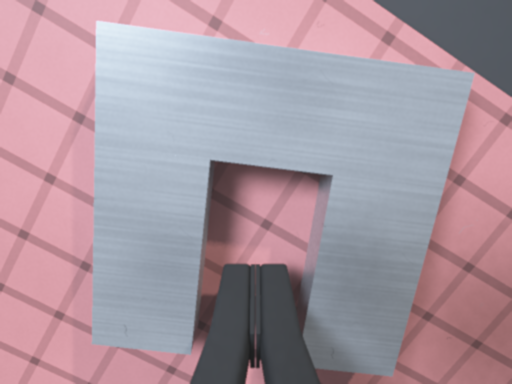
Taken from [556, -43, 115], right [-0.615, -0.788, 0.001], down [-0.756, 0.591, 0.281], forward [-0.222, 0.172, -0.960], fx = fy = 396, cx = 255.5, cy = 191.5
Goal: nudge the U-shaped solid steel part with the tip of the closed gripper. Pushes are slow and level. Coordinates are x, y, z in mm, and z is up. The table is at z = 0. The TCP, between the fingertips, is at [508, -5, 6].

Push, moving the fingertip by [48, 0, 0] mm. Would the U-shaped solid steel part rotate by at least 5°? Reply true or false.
true

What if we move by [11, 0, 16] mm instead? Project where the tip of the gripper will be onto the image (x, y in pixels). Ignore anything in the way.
[229, 282]

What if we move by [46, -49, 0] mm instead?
[295, 53]
